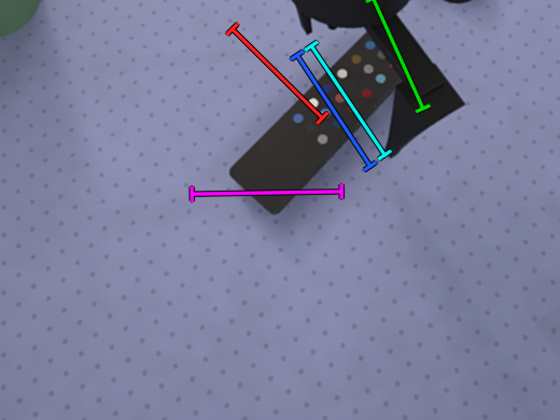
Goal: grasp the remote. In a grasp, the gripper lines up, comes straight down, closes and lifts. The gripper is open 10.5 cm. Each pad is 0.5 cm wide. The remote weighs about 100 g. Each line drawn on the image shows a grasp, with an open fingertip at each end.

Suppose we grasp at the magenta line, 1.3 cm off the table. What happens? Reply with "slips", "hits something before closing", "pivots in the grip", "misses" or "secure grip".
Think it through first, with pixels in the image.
Open fingertips: (191, 194) and (341, 191)
Way in: clear.
The fingers overlap it by 0.4 cm from their tips.
They meet a corner or a slope.
That's too steep for friction to hold.
Answer: slips
